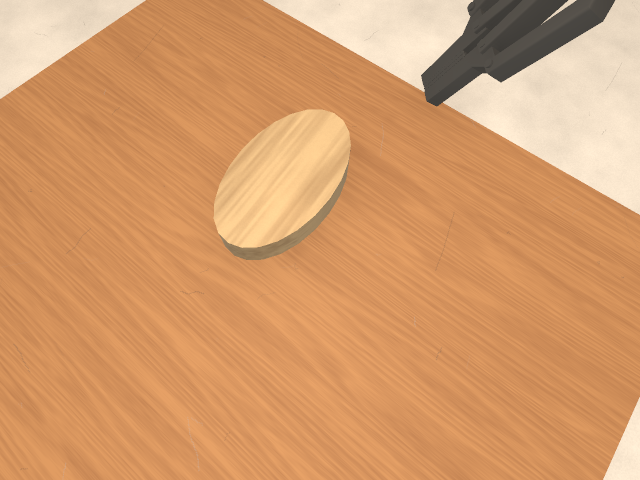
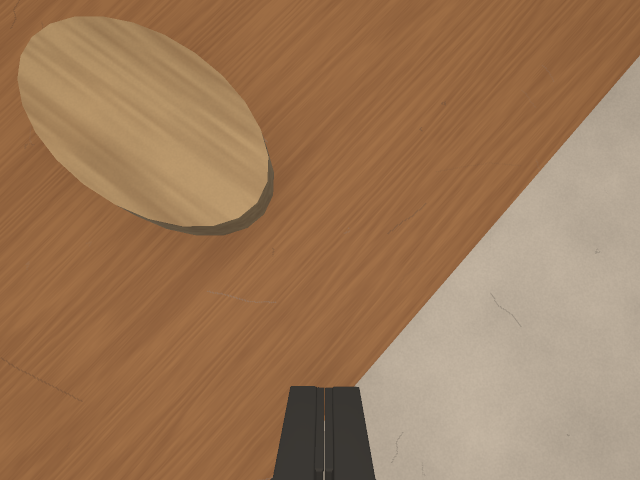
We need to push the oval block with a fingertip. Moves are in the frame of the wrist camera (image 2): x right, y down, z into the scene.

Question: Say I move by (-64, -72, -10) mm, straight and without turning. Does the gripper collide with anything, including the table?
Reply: No
